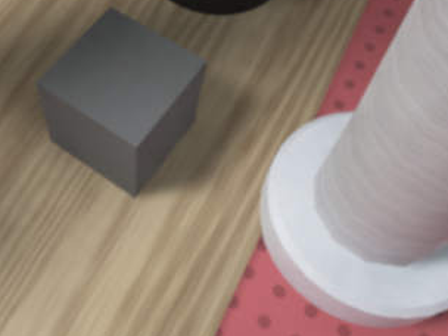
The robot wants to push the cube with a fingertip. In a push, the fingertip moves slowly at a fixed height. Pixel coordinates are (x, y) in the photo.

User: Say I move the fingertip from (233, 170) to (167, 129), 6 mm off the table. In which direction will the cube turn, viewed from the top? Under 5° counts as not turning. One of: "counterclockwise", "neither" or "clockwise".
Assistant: counterclockwise
